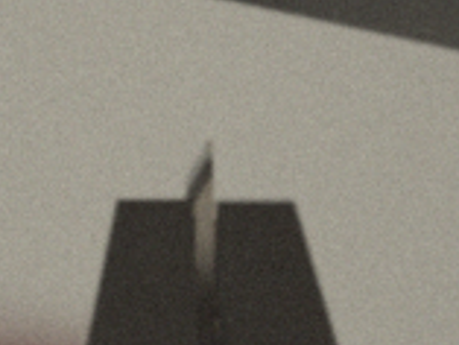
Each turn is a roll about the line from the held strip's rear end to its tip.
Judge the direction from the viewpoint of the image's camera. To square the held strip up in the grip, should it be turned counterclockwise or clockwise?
Counterclockwise
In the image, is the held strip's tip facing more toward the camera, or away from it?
Away
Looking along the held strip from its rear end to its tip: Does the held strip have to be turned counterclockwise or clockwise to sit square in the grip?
Counterclockwise
